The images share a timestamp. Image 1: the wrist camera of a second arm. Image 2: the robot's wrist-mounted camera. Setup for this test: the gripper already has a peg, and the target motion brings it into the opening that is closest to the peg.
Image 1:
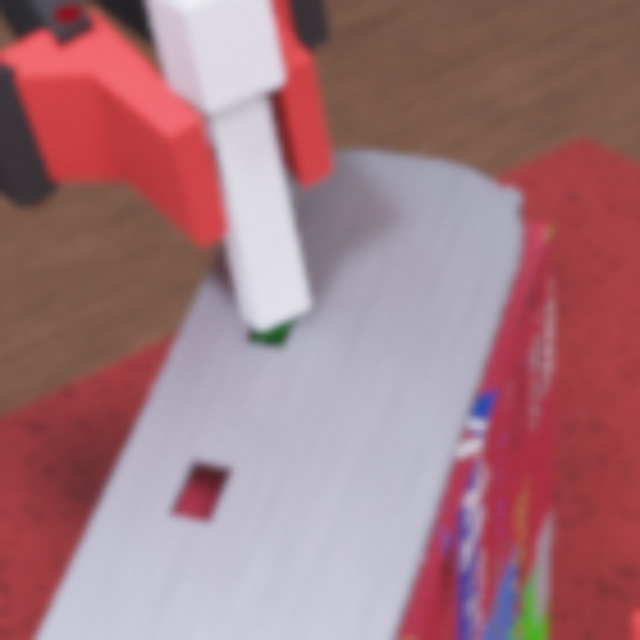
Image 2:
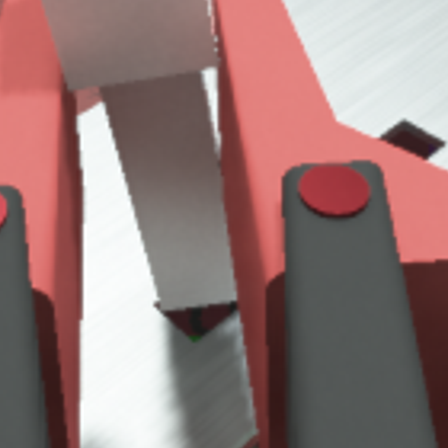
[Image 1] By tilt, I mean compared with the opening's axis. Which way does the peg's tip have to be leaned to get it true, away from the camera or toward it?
Away
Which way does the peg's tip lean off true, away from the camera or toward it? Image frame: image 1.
Toward
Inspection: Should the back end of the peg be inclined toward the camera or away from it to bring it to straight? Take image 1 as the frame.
The back end should be inclined 16° toward the camera.
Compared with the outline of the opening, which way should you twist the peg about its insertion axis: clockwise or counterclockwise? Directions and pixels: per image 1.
Twist it counterclockwise.
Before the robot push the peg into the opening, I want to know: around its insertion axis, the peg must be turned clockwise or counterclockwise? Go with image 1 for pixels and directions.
Counterclockwise
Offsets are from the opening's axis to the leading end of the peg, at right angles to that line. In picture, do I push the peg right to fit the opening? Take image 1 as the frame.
No
